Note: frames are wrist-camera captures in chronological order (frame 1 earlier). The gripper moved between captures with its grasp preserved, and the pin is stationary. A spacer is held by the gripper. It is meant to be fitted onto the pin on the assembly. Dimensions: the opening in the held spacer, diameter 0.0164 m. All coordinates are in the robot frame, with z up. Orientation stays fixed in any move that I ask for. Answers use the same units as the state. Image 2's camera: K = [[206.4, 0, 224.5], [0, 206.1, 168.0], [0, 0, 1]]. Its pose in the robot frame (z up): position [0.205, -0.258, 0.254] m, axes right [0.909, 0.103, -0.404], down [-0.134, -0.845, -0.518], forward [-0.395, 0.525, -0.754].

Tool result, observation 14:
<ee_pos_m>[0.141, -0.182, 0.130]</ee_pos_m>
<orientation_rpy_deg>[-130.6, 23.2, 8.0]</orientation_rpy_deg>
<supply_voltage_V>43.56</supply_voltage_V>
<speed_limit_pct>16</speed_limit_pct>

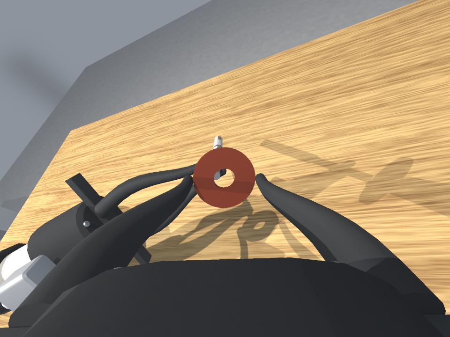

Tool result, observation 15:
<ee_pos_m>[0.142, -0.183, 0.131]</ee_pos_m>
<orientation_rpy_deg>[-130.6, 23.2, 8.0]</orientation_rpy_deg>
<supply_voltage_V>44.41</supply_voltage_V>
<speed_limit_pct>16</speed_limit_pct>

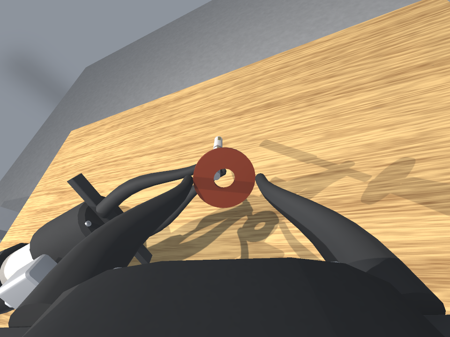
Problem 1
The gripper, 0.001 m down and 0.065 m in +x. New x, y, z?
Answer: [0.207, -0.183, 0.130]

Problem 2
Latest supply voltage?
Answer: 44.41 V
